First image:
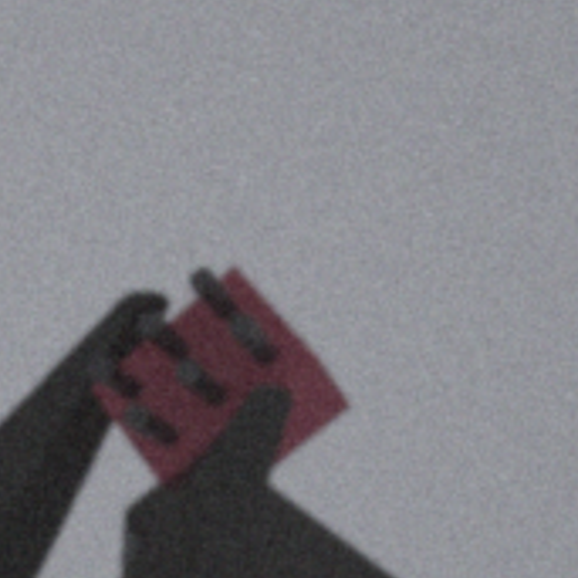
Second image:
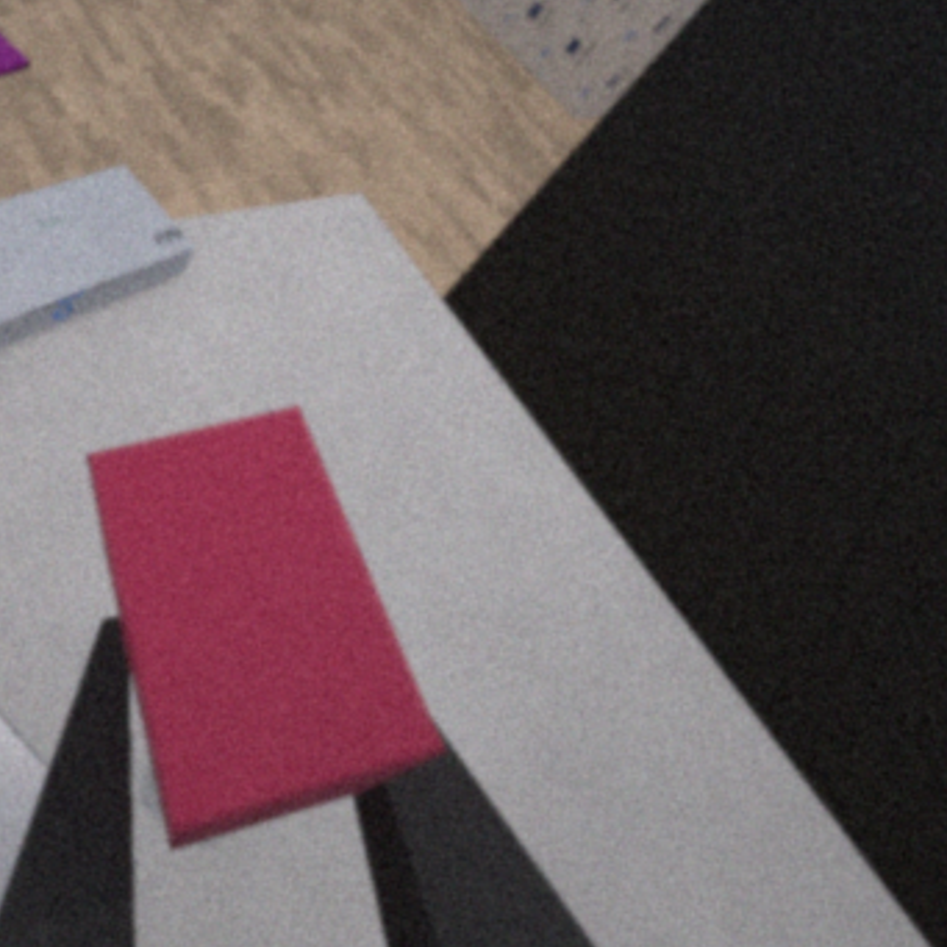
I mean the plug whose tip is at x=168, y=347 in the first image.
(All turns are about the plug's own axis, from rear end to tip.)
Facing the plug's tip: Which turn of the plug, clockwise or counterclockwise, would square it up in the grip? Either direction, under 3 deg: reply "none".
counterclockwise
